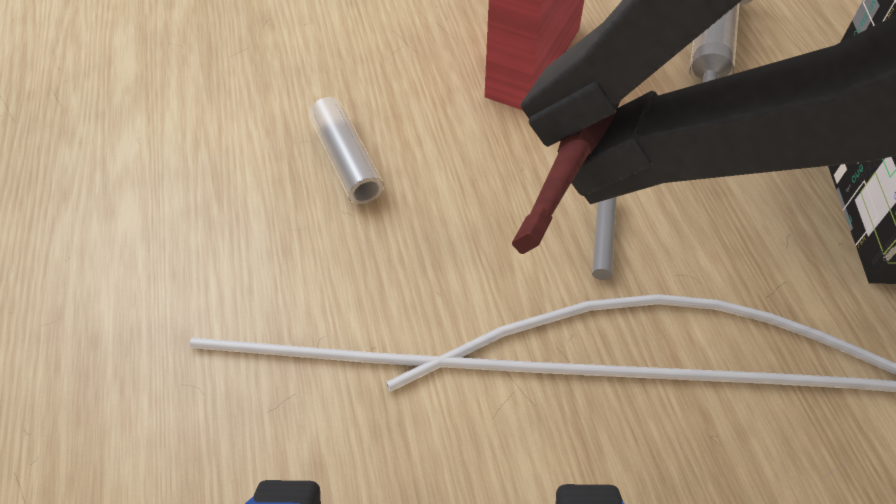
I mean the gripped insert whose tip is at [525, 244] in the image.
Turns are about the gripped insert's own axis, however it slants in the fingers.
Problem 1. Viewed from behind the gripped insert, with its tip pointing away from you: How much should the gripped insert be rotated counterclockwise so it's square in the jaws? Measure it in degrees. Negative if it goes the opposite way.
+7
